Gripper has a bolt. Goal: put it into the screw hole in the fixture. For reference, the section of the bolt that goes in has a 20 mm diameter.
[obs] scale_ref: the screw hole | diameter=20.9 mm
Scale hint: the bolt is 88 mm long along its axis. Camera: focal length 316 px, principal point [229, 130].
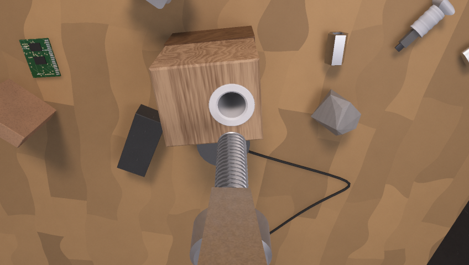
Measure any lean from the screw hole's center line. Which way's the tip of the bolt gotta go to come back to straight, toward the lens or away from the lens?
Away
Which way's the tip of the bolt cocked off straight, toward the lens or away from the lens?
Toward
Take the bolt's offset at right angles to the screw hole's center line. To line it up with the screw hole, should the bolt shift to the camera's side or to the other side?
the camera's side
